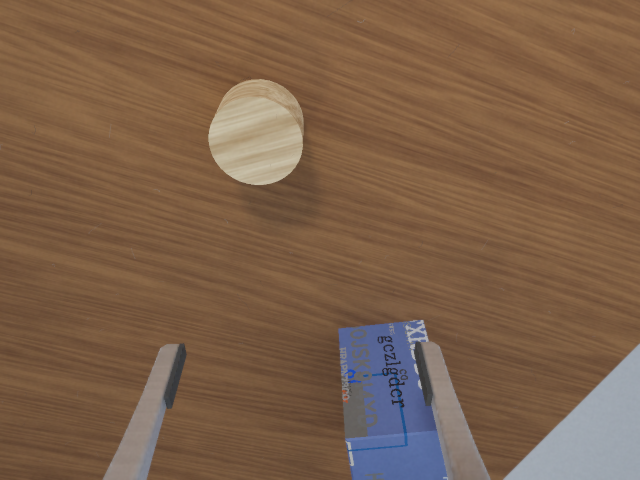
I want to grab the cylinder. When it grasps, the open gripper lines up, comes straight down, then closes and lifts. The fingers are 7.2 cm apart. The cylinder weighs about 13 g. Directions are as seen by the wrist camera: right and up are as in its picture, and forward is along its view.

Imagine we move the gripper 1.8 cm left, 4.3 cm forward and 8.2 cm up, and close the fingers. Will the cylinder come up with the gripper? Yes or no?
Yes

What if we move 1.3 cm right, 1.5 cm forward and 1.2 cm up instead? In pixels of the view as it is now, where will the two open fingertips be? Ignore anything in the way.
(234, 303) and (442, 302)

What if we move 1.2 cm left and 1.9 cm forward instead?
(166, 336) and (370, 335)

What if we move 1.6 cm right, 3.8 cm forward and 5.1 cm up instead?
(252, 197) and (436, 196)

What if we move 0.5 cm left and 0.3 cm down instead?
(170, 357) and (399, 355)
